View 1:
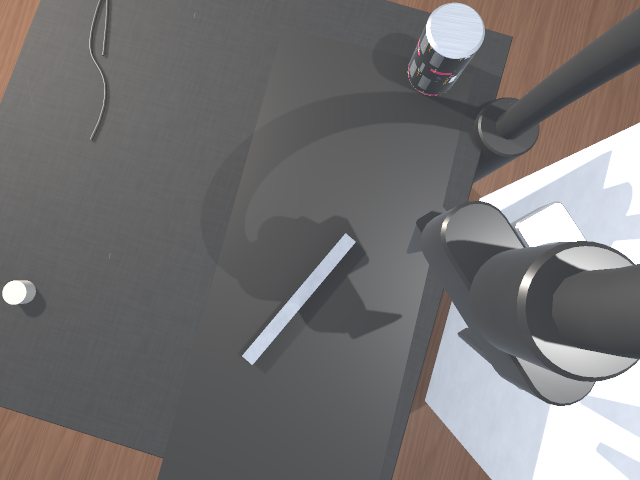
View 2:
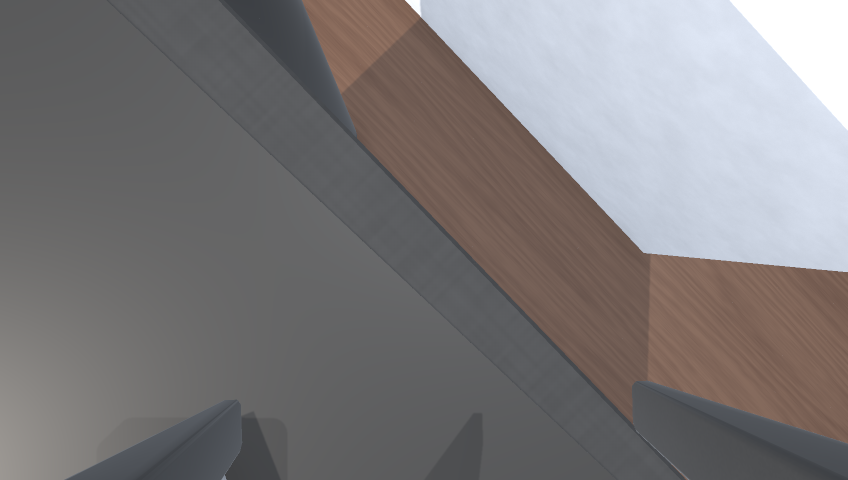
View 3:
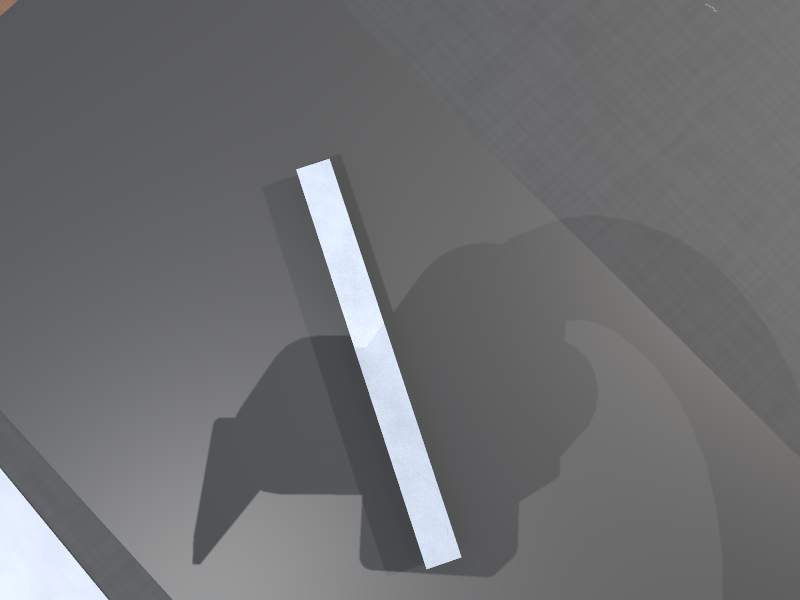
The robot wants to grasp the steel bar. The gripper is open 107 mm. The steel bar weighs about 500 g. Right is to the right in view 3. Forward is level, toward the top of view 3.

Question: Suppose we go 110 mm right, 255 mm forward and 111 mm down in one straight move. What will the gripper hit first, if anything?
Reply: The steel bar
